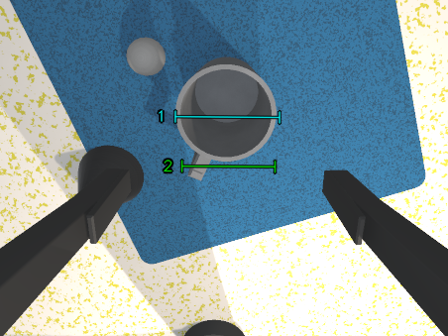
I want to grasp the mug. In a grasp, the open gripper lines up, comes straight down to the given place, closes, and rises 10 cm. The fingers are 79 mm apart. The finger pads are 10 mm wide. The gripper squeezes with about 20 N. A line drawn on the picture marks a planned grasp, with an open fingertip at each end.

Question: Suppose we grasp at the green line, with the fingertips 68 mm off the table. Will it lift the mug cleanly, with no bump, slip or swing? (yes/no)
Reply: yes
